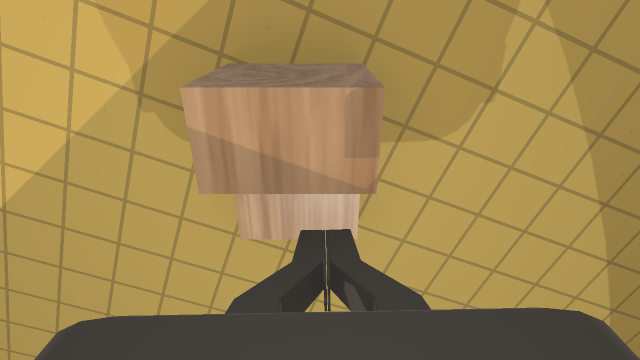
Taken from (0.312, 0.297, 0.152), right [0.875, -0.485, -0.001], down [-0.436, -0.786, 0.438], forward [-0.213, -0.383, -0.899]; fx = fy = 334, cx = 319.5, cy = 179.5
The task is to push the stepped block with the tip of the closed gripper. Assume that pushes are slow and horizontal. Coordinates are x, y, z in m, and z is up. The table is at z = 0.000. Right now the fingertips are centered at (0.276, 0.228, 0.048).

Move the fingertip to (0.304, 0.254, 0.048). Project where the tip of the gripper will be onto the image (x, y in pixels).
(363, 155)

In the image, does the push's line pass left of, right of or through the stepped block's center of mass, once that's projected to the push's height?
Right of it

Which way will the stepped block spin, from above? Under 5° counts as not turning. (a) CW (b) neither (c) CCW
c

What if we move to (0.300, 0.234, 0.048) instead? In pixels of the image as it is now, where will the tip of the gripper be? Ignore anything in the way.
(374, 205)

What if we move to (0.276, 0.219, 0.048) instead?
(336, 260)

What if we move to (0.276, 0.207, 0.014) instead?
(344, 231)

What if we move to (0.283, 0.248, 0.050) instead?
(315, 197)

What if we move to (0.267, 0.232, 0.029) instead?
(302, 218)

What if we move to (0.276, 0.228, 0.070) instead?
(326, 284)

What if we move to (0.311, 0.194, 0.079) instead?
(474, 334)
